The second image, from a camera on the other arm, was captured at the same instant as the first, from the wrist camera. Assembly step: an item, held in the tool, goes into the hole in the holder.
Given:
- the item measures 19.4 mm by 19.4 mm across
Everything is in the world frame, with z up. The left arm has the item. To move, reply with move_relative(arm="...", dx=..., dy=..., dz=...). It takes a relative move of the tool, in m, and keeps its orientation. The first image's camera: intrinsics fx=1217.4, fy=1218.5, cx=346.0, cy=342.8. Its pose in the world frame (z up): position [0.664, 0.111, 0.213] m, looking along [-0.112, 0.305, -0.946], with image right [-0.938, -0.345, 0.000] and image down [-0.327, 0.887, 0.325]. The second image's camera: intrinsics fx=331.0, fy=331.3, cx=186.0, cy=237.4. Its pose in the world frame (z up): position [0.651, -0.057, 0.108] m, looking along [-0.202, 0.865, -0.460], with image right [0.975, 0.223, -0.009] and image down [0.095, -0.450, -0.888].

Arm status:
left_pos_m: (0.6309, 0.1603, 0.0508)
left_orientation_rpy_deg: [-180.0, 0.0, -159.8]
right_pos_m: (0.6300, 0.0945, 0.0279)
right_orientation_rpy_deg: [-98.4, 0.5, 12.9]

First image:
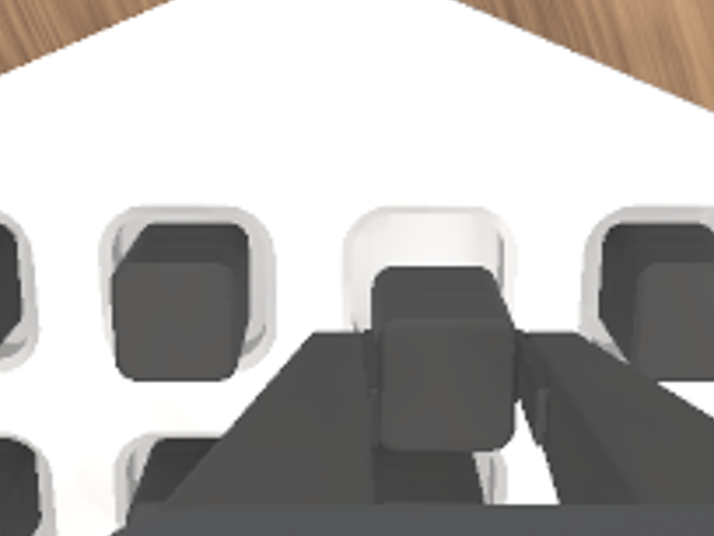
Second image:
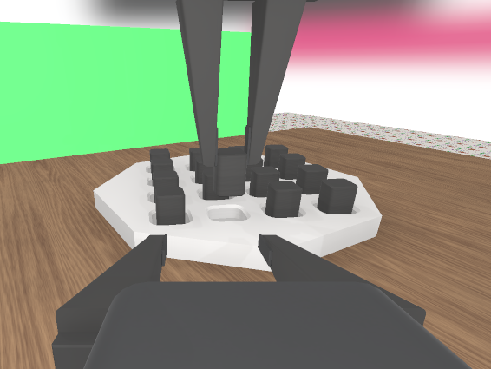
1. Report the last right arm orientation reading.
[-98.4, 0.5, 12.9]

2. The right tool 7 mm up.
move_relative(arm="right", dx=0.0000, dy=0.0000, dz=0.0070)

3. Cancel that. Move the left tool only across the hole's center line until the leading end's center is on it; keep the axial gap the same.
move_relative(arm="left", dx=0.0001, dy=-0.0009, dz=0.0000)
